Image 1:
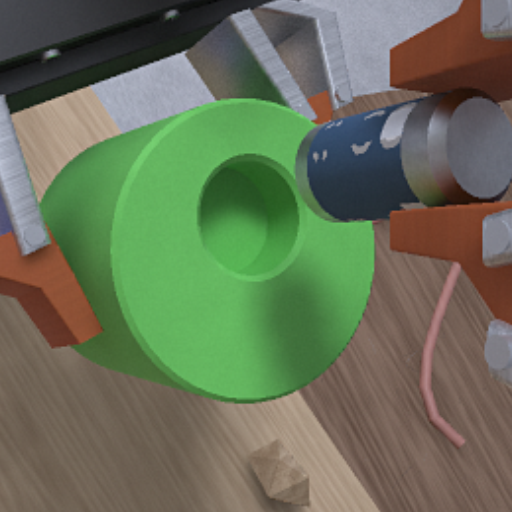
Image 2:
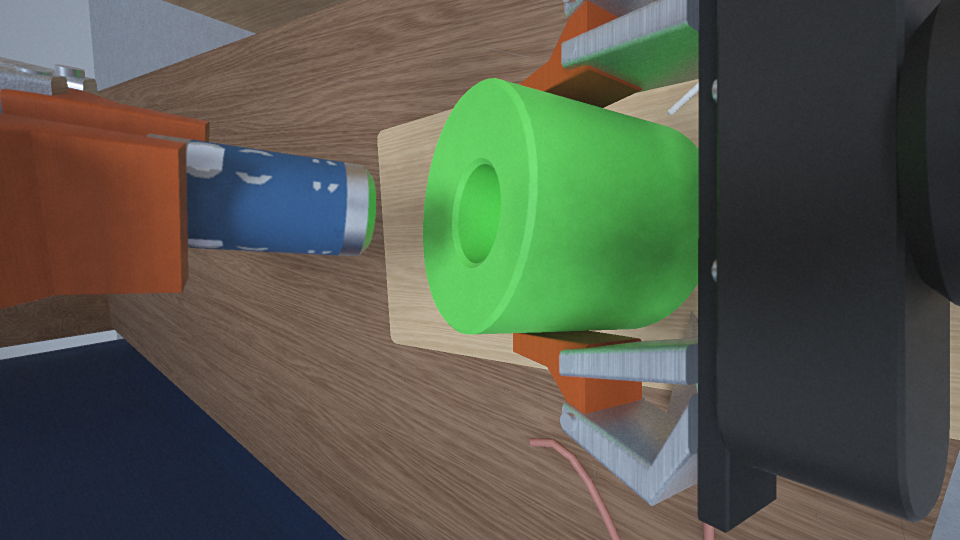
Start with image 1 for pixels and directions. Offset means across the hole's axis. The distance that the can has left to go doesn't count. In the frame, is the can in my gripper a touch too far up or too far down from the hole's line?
up

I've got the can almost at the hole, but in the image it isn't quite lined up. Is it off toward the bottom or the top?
top

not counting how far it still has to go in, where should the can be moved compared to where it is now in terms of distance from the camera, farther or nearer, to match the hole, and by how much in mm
nearer, 1.4 mm

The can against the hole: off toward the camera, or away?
away
